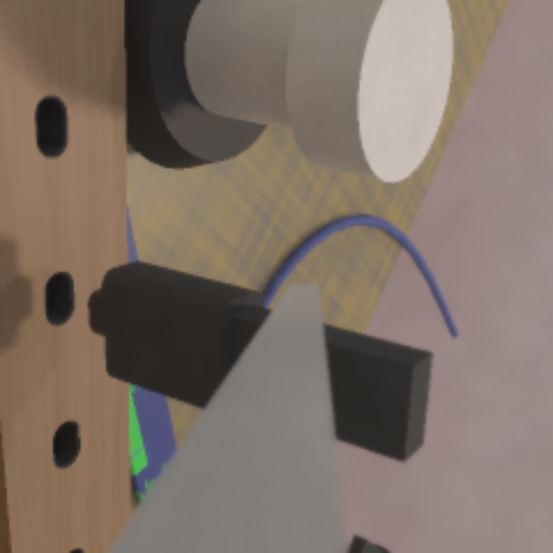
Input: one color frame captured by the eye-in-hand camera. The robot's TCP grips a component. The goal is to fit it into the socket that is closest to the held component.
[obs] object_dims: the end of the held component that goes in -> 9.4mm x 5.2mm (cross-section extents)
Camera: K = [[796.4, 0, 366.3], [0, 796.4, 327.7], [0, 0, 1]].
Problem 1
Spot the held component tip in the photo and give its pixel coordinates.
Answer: [98, 311]
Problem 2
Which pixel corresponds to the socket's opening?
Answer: [59, 298]
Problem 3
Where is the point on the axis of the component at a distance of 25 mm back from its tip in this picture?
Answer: [196, 340]
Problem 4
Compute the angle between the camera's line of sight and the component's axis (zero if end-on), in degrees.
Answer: 46
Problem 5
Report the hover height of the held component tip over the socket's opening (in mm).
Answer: 10.7
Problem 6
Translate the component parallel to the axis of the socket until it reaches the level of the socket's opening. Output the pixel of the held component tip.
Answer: [60, 297]
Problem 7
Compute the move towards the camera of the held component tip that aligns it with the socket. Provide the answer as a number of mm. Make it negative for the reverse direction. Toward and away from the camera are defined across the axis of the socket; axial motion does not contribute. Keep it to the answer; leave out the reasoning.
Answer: -0.2
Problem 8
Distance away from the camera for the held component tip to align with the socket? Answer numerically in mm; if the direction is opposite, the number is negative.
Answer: 0.2
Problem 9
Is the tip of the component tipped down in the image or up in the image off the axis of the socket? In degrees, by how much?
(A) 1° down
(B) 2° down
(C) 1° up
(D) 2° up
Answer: B
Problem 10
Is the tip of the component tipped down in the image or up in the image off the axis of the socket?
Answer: Down
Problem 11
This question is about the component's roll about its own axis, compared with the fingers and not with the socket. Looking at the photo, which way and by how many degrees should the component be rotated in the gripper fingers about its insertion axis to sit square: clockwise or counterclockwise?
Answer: counterclockwise, 6°
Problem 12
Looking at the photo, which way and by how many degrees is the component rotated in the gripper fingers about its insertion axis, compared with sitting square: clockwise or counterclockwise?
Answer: clockwise, 6°
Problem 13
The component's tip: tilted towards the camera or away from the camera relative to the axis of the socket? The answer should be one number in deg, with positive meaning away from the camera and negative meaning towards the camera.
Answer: 1
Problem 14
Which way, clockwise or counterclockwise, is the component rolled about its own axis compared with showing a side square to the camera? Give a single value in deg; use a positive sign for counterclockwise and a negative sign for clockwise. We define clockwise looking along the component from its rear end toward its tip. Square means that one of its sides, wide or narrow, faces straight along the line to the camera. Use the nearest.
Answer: 28
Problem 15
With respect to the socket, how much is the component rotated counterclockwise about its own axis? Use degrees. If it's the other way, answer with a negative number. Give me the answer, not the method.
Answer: -1
